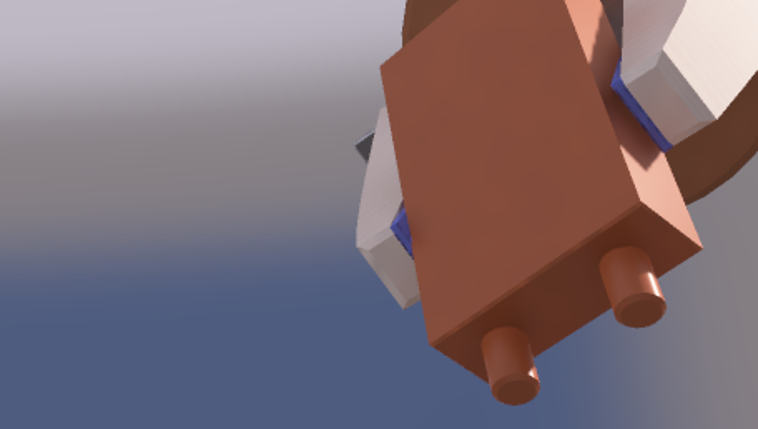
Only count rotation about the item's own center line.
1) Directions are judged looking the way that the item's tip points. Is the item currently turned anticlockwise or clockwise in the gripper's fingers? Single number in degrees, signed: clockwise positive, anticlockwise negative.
6
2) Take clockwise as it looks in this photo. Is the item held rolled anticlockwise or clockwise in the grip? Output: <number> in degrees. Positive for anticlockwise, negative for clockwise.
6
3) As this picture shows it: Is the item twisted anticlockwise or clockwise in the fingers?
Anticlockwise
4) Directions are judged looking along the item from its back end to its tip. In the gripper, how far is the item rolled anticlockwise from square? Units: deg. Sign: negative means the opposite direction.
-6
